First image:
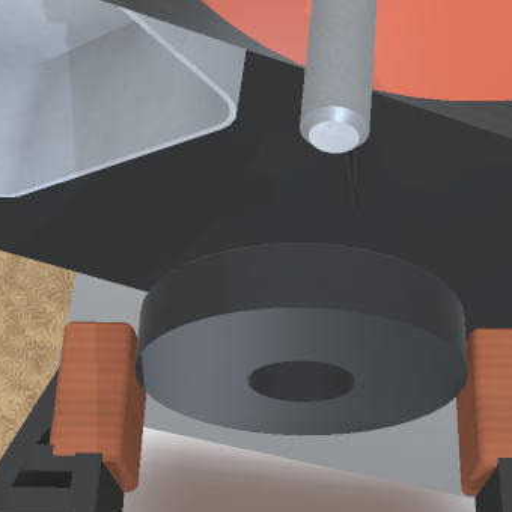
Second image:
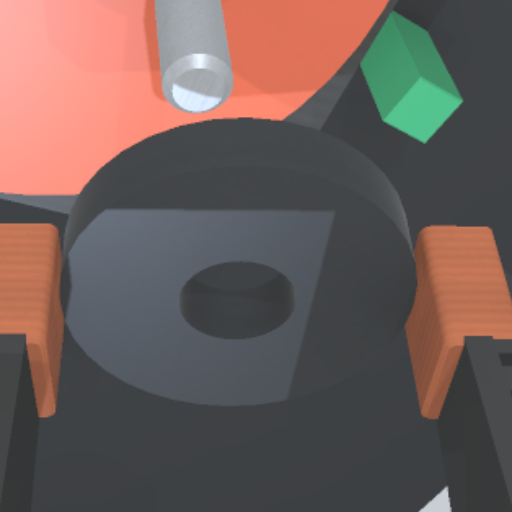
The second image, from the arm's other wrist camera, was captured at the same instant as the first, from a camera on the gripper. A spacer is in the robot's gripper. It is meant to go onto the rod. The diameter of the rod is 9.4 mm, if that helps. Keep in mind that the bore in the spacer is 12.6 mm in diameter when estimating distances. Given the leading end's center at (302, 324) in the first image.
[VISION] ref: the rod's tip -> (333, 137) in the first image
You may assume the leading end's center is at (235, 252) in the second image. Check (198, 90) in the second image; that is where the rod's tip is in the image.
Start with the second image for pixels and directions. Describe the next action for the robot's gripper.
Tilt the spacer's tail end 4° right, pivoting on its leading end. Shift the spacer 1.8 mm left and 1.3 mm closer to the camera. Then slide it straight on.
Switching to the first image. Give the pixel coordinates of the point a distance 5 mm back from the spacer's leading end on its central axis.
(302, 363)
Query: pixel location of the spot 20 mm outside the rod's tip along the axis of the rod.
(323, 268)
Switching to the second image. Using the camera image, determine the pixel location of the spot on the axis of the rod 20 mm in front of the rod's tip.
(211, 194)
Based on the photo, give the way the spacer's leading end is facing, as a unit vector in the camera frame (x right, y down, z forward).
[0.00, -0.77, 0.64]
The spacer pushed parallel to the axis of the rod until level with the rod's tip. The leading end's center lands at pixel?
(213, 96)
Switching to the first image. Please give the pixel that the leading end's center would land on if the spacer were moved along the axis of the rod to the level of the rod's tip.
(319, 131)
